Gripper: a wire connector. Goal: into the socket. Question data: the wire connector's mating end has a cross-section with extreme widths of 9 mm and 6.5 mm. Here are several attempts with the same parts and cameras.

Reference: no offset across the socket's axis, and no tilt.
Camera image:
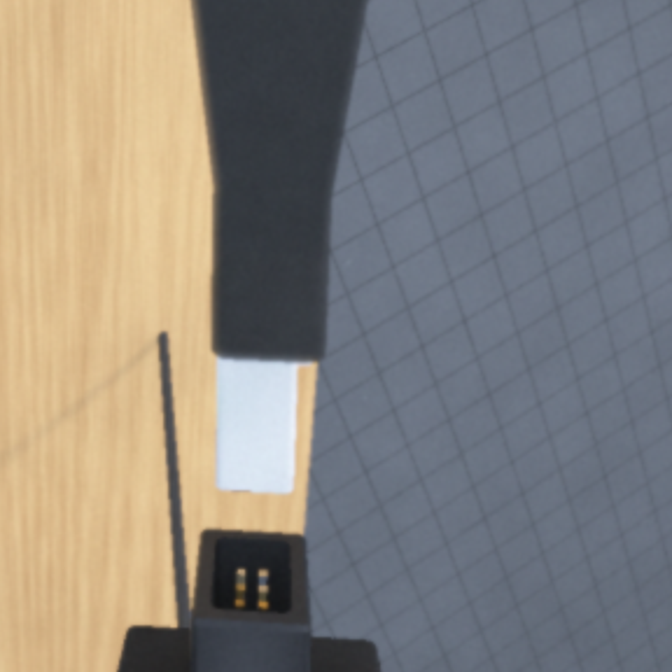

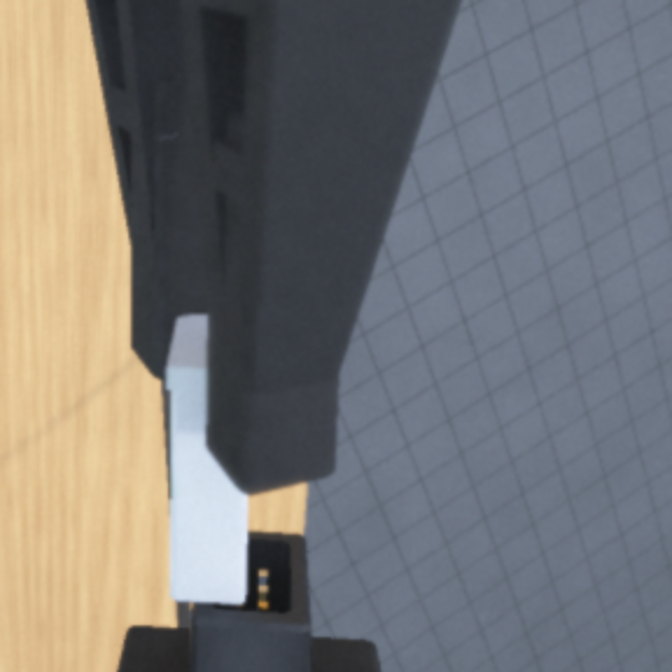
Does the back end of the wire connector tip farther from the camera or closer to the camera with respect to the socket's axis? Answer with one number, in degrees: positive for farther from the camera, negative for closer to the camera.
0

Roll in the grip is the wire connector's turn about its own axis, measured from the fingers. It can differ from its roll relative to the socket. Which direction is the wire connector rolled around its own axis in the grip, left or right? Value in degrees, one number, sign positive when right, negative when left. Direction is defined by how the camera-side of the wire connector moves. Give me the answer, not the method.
-26

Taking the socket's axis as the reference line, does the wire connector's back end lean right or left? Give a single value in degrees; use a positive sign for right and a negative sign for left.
0

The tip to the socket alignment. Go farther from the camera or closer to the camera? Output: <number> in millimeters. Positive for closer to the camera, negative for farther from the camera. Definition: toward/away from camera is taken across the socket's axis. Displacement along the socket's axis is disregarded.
0.1

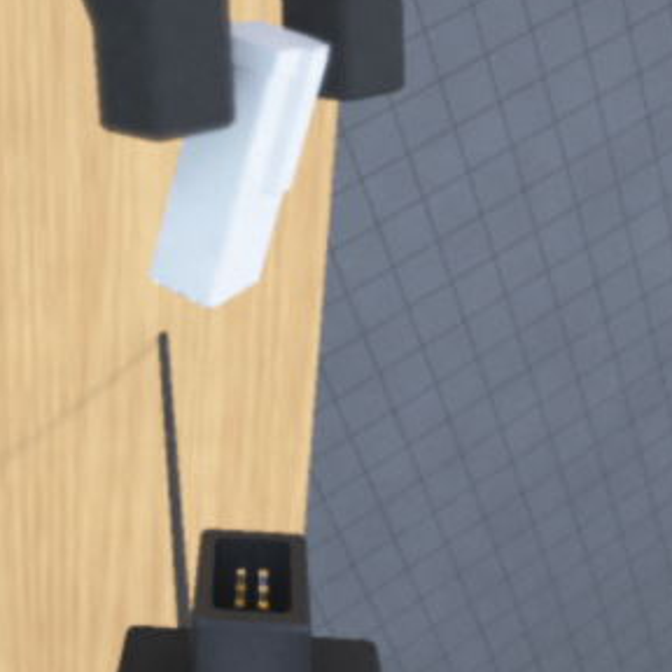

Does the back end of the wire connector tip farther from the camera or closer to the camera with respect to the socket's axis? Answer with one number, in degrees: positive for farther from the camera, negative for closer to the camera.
-4

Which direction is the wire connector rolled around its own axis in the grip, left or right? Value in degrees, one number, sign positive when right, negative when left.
21

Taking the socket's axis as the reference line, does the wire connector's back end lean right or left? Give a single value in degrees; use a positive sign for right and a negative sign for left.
13

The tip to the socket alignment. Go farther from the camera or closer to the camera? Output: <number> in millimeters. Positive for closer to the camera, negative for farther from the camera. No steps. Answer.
0.9

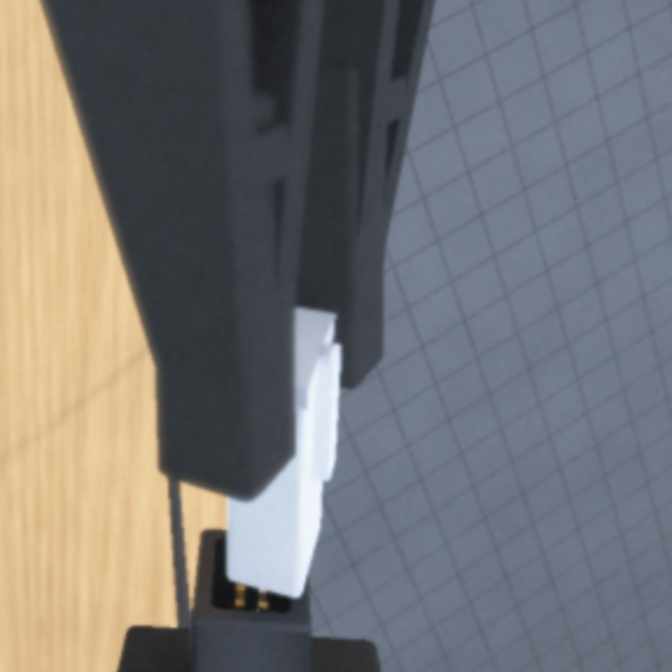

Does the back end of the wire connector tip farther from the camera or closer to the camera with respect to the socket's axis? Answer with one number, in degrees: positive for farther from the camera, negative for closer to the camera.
-10

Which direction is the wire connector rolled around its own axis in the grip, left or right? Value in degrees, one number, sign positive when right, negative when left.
13

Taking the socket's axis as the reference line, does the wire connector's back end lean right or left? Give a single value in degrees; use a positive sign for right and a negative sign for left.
0

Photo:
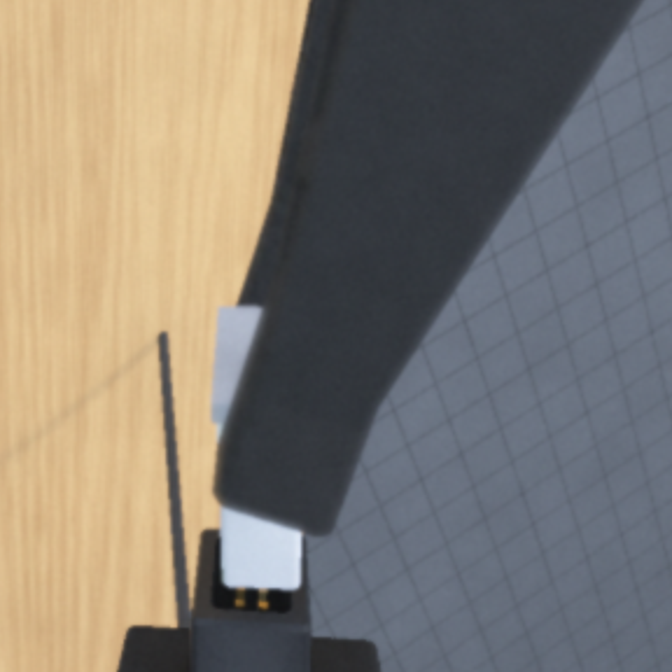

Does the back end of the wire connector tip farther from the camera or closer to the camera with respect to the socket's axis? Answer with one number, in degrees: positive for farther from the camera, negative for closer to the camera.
-18

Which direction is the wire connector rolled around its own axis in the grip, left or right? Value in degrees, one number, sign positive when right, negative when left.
0

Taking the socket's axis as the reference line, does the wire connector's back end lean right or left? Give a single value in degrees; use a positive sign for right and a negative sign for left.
-1

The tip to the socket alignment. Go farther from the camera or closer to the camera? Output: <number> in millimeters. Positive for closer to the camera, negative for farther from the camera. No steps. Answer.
-1.1

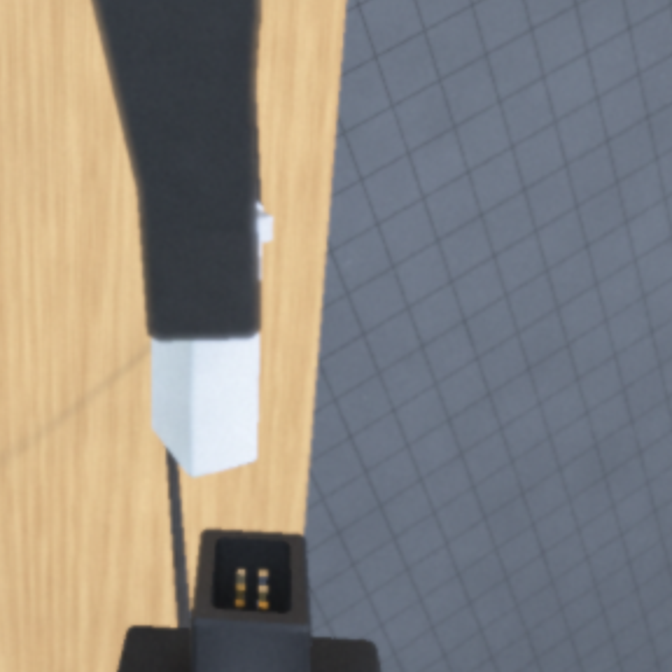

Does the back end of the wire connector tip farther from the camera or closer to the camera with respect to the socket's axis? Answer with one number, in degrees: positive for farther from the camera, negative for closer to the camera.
0

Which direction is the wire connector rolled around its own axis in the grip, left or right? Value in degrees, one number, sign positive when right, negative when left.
29

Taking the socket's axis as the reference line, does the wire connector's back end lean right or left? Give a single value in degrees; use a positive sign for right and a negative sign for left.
0

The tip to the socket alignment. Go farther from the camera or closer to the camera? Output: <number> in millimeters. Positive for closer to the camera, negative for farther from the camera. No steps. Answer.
0.4

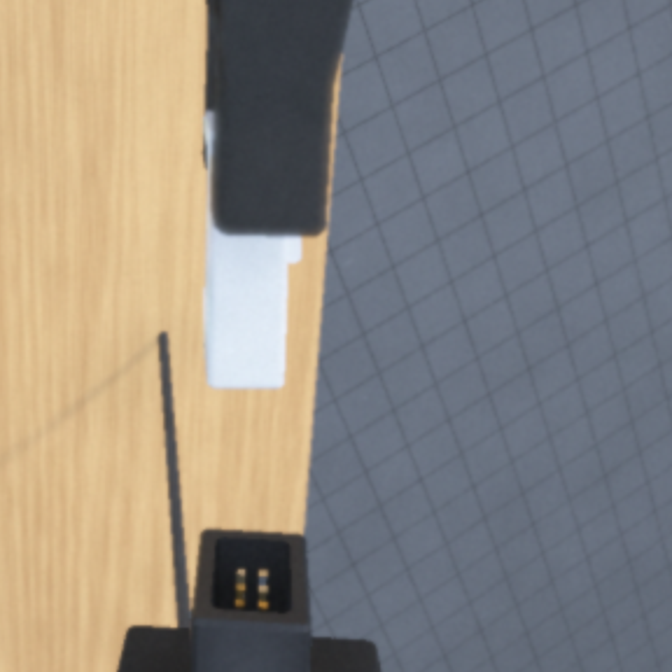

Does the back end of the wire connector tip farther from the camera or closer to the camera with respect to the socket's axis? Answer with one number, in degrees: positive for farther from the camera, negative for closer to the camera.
3

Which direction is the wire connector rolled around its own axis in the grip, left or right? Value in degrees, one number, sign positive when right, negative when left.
0

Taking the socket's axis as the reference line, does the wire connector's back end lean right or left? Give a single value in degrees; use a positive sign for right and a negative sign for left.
0

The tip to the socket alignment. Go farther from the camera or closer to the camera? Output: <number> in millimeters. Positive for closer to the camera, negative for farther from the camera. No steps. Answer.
1.9

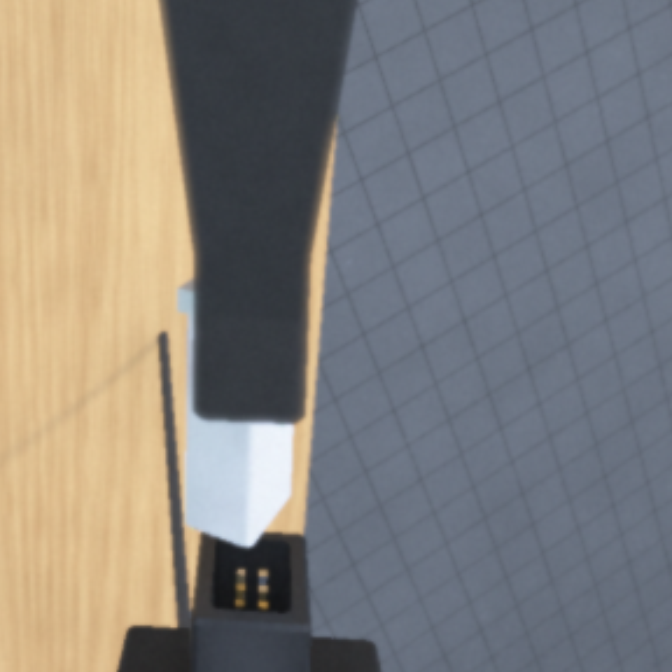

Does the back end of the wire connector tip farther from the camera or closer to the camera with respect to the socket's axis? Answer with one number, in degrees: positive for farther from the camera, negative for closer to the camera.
0

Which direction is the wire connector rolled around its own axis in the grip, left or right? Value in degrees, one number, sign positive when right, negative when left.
-25

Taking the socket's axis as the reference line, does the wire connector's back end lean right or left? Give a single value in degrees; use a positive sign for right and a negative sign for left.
0

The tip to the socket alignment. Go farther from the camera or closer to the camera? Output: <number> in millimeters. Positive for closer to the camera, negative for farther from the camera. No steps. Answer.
0.3
